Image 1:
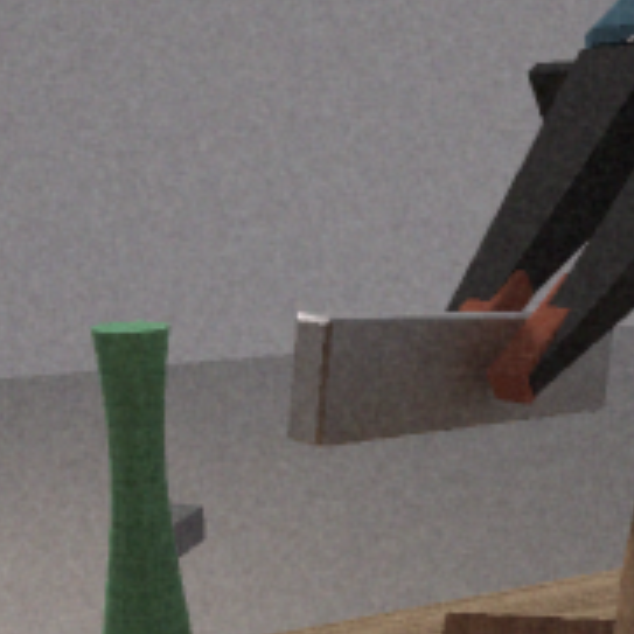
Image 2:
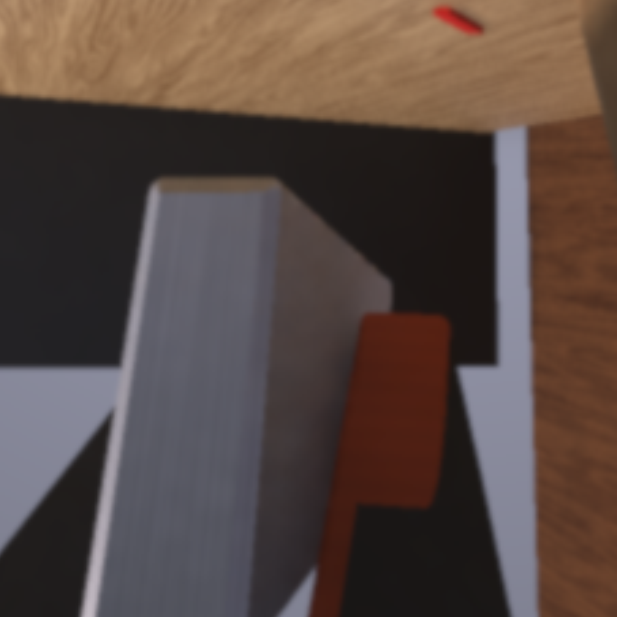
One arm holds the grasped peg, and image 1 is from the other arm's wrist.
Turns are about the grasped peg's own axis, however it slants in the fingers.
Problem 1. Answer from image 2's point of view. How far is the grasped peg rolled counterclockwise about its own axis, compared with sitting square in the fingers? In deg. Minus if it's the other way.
2

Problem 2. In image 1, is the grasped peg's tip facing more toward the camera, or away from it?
Toward

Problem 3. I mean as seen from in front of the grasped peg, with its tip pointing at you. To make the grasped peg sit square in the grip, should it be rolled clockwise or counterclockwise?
Counterclockwise
